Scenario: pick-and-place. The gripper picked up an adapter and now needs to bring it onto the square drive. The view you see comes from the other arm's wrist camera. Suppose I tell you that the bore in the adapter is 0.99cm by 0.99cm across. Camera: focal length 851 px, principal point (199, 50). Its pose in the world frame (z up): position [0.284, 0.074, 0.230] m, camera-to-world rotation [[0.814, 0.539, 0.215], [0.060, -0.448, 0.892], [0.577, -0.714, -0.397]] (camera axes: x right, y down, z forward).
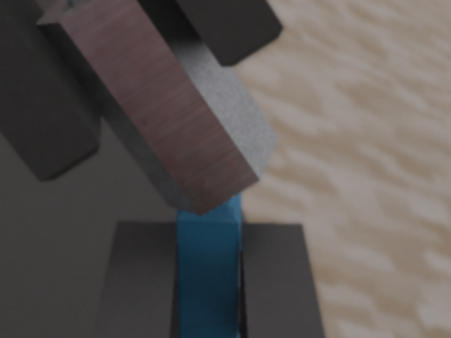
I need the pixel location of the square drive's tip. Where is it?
(209, 194)
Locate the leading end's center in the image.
(224, 173)
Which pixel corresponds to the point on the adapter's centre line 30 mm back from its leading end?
(111, 12)
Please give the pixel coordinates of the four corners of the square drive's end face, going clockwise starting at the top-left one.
(187, 180), (236, 182), (233, 210), (181, 207)
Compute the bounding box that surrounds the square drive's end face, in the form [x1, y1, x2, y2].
[181, 180, 236, 210]
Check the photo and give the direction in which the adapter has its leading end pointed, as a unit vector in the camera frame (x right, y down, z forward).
[0.53, 0.79, 0.30]
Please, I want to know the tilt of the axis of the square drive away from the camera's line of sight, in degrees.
57 degrees
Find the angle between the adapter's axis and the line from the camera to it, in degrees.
65 degrees
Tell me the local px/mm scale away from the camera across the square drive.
3.6
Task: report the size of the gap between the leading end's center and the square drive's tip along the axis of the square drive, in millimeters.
5 mm
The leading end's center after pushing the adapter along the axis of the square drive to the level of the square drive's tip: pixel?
(224, 202)
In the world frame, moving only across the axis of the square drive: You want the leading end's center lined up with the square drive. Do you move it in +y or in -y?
+y
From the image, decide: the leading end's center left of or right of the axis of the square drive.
Right
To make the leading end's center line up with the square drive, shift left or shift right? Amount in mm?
Left, 2 mm
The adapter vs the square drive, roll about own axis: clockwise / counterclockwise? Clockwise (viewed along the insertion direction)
Counterclockwise
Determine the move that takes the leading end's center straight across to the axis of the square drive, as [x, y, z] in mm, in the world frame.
[-1.8, 2.0, -1.4]
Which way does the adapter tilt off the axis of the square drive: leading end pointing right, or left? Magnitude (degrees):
Right, 32 degrees
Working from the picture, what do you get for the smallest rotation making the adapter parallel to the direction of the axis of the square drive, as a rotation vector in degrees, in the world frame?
[1, 32, -1]
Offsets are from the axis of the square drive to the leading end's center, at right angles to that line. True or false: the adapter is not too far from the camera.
True
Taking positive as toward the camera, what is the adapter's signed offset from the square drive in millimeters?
+2 mm
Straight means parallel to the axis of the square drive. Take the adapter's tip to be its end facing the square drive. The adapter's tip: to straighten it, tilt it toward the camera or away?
Away, by 2°.
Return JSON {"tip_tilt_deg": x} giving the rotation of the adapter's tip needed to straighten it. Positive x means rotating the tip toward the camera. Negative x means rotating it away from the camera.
{"tip_tilt_deg": -2}
